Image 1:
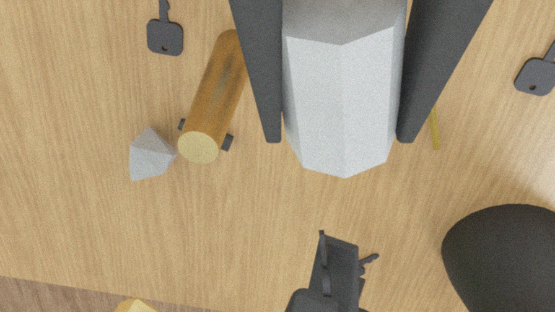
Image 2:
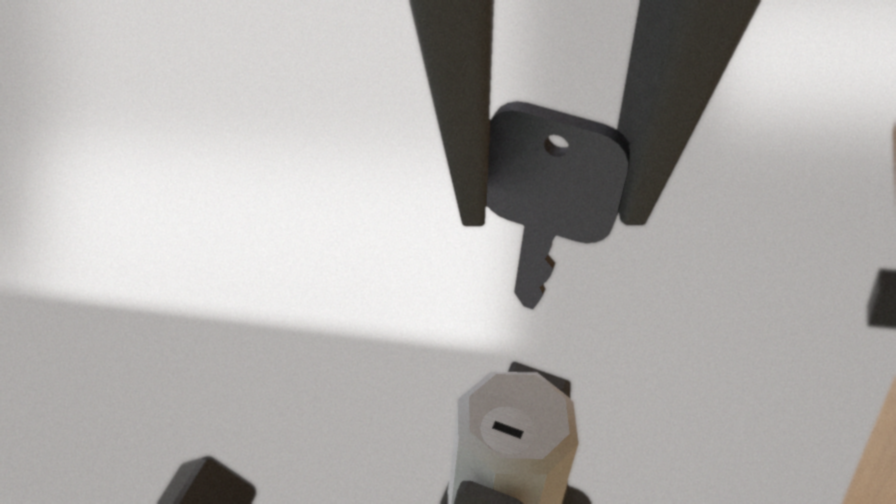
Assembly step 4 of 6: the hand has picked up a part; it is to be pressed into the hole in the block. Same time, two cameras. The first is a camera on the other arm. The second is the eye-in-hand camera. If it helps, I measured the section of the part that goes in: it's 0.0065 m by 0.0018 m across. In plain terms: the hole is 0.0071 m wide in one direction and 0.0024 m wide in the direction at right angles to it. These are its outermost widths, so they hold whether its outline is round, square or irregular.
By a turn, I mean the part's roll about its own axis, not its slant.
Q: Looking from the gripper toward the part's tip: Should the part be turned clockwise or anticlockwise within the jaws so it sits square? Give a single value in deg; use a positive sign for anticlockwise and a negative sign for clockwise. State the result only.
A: 22

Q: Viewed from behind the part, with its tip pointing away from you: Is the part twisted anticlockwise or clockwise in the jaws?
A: clockwise

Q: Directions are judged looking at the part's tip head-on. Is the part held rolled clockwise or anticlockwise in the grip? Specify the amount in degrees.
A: anticlockwise, 22°

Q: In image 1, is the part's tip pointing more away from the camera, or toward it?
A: toward
